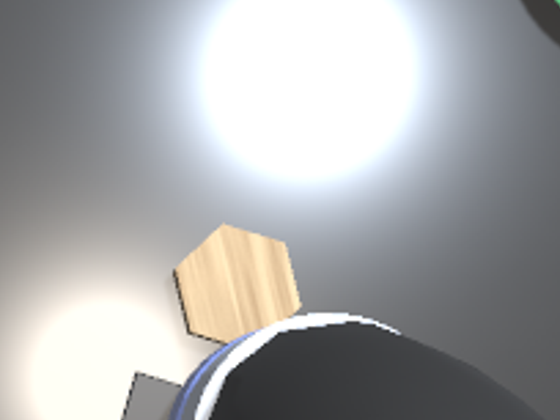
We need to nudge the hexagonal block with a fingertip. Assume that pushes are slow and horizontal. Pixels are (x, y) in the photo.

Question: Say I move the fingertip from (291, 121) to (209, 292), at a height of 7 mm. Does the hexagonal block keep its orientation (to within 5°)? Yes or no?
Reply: No

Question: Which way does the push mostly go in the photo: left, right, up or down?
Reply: down
